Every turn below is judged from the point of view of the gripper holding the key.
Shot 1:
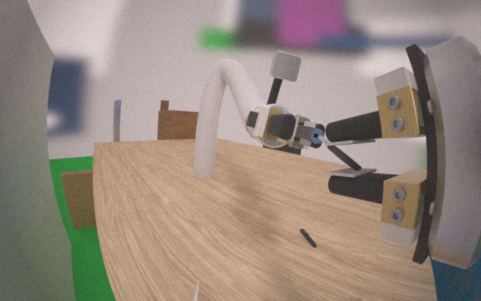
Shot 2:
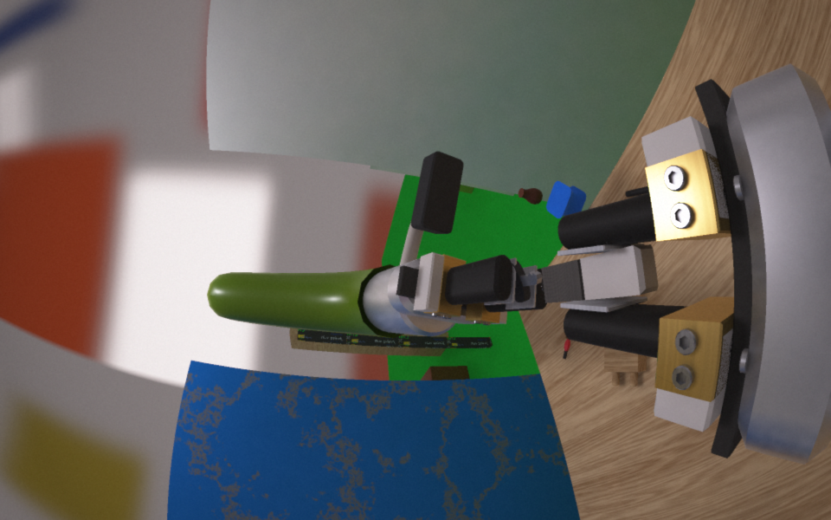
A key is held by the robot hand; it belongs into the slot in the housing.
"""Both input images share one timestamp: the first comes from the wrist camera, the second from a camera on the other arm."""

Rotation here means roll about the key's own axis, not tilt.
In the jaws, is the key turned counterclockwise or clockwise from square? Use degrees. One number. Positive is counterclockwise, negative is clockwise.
-30
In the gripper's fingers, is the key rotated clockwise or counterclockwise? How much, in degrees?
30° clockwise
